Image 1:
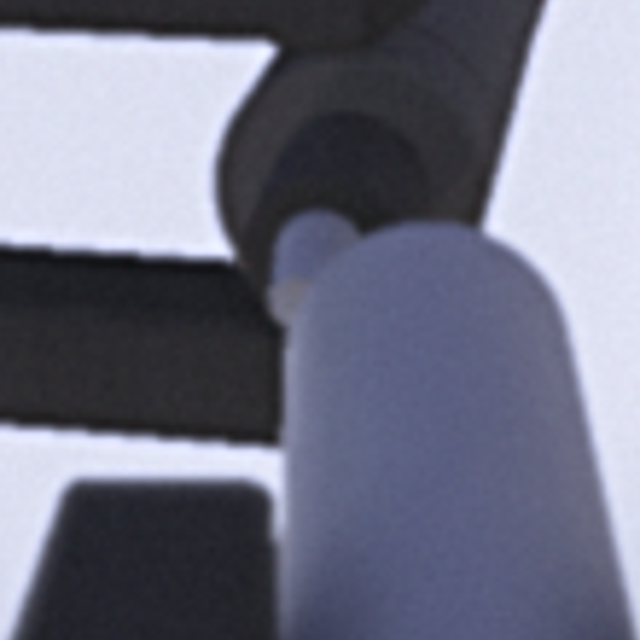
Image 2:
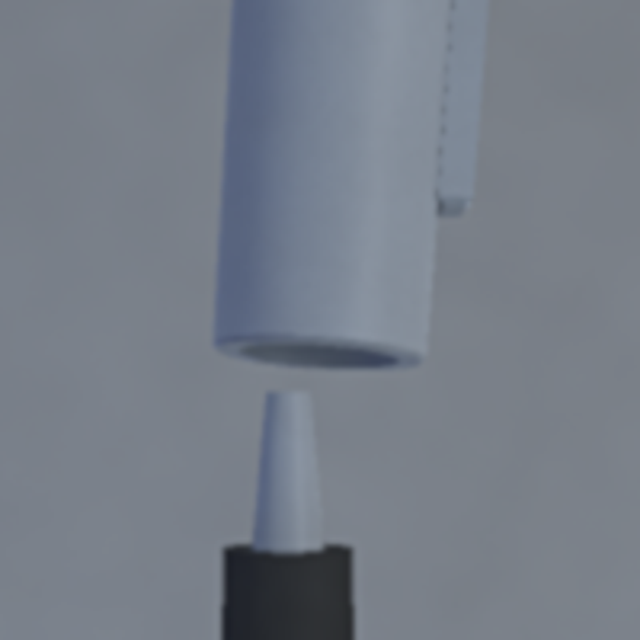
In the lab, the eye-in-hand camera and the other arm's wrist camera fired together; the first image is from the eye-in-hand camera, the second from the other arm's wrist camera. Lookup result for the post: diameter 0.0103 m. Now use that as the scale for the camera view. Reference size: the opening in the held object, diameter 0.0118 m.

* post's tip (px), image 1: (298, 303)
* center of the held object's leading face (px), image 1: (429, 358)
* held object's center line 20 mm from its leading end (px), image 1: (442, 502)
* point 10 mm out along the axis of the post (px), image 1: (274, 354)
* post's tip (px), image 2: (288, 391)
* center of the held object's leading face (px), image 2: (318, 356)
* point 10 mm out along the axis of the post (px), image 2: (288, 236)
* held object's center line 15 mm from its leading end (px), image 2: (333, 139)
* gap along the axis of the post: 2.4 mm
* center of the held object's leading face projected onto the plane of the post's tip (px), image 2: (318, 390)
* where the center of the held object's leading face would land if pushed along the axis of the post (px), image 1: (432, 346)

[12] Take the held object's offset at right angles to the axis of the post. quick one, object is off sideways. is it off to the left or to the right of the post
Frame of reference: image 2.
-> to the right

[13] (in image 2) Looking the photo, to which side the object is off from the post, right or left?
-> Right

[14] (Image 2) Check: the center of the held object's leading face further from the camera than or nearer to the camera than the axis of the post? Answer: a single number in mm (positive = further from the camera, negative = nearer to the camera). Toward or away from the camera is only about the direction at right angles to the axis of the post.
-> 7.5

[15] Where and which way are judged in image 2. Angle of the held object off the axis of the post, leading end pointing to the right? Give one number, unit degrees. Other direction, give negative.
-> -4

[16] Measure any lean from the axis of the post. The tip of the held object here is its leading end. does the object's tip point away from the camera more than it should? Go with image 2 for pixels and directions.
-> no

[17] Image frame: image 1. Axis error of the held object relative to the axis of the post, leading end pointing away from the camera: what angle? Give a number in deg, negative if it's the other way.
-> -1

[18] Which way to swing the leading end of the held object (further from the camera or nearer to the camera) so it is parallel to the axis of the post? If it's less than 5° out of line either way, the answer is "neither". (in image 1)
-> neither
